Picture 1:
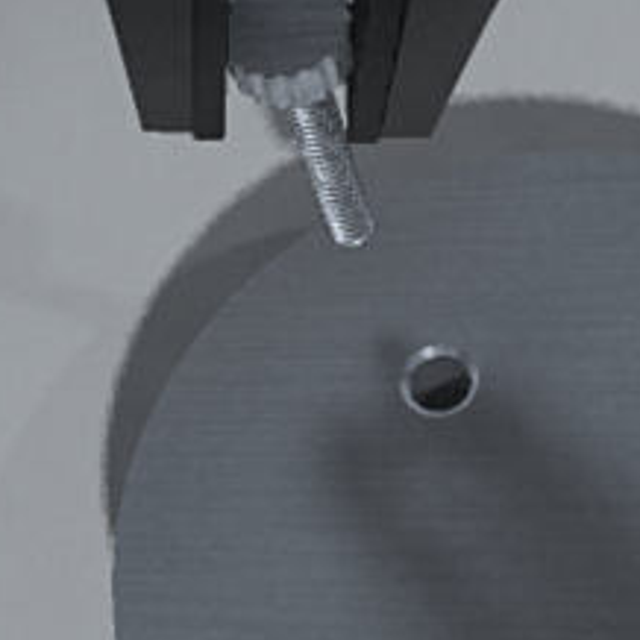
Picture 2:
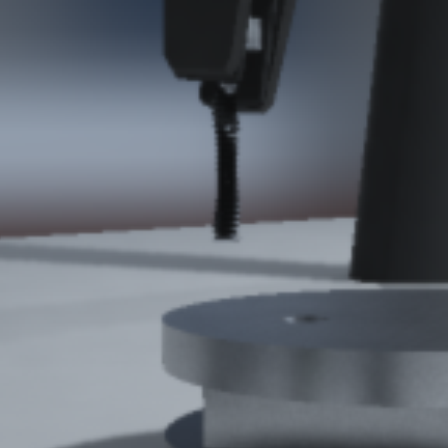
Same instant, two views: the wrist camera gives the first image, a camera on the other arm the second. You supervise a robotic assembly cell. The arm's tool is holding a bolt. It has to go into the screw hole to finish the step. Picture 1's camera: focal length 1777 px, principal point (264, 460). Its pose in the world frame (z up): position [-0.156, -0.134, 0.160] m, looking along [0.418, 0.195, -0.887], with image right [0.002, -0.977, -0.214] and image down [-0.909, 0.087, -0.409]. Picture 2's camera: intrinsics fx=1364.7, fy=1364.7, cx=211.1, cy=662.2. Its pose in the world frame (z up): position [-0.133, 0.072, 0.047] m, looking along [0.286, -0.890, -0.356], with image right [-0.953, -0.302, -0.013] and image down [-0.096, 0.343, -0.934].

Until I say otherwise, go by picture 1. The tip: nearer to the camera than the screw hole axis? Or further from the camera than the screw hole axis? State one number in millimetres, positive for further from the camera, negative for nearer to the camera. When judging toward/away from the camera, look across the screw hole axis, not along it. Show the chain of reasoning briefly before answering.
Picture 1: tip at (350, 226), screw hole at (439, 380)
Picture 2: tip at (227, 240), screw hole at (304, 318)
Let g be the gap along the axis, d the offset away from picture 1's camera, and s the offset to the right in picture 1
s ≈ -3.4 mm
In picture 1 it looks 14.4 mm out along the axis: 0.47 g + 0.88 d + 0.02 s = 14.4
In picture 2 it looks 10.5 mm out along the axis: 0.99 g + 0.12 s = 10.5
Solving: g = 11.0 mm, d = 10.6 mm
Answer: +10.6
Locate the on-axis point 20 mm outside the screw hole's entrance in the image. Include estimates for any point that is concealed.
(405, 262)
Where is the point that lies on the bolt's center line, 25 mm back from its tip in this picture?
(290, 42)
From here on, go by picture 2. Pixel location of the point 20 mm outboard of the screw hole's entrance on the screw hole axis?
(305, 168)
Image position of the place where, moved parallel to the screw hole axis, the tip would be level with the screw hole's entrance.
(227, 322)
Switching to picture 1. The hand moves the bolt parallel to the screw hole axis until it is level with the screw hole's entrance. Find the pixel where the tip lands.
(371, 291)
